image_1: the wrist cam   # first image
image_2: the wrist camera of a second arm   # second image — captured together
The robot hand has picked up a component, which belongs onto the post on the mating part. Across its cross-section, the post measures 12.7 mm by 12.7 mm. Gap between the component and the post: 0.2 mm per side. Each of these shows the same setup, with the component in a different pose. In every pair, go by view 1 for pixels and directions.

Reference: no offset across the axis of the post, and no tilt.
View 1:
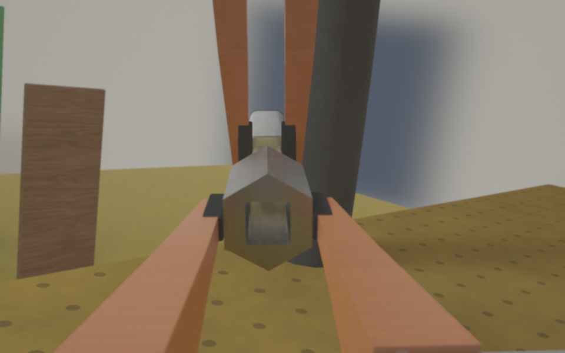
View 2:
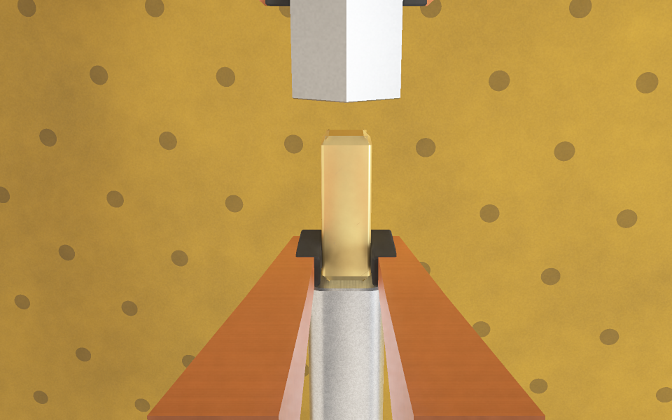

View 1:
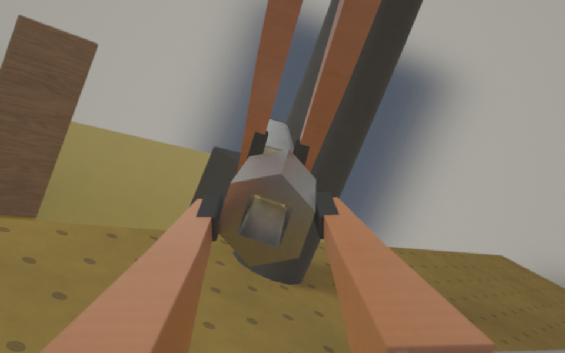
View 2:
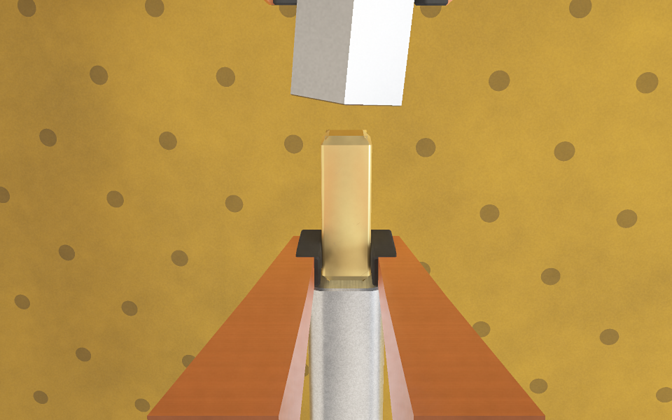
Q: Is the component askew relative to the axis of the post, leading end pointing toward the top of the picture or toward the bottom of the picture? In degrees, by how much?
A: 2° down
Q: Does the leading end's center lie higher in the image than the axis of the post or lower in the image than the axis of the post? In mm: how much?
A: 4.9 mm higher
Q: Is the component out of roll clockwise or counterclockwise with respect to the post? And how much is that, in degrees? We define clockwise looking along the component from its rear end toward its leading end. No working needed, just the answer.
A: 3° clockwise
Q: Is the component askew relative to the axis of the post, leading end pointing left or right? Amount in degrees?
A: 5° right
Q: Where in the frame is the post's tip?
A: (273, 192)

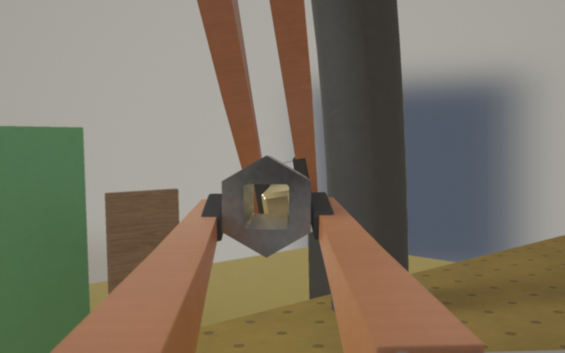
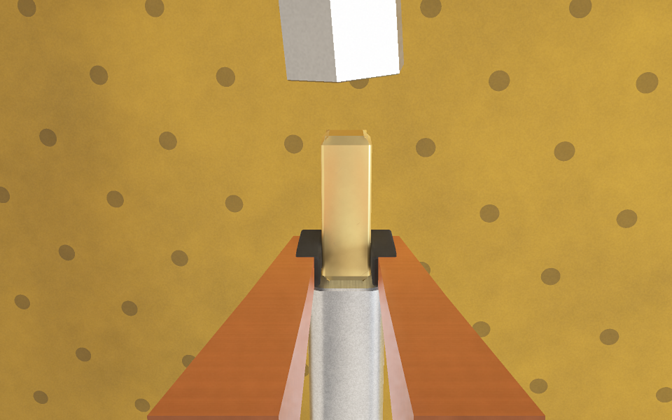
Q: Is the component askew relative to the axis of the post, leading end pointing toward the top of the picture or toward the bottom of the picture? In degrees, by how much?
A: 3° down
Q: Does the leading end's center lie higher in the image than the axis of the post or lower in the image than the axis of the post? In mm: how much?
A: 6.7 mm higher
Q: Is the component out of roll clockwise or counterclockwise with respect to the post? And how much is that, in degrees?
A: 9° clockwise
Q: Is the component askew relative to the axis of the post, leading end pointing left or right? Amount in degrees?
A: 4° left
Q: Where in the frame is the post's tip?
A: (278, 208)
